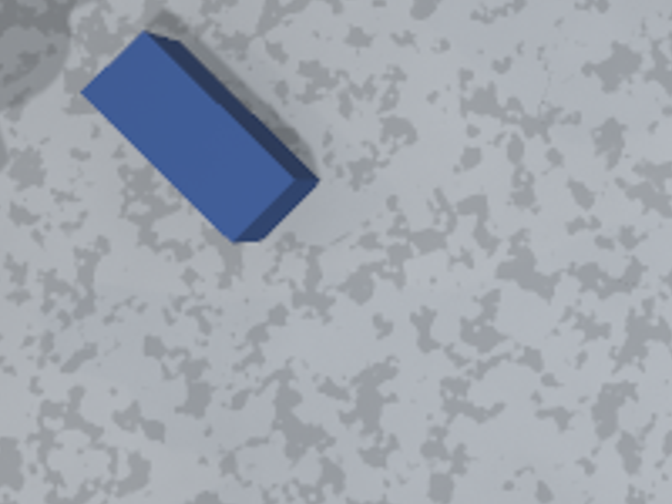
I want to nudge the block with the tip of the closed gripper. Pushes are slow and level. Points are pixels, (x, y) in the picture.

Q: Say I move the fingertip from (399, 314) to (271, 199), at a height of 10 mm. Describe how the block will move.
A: It slides along with almost no turn.
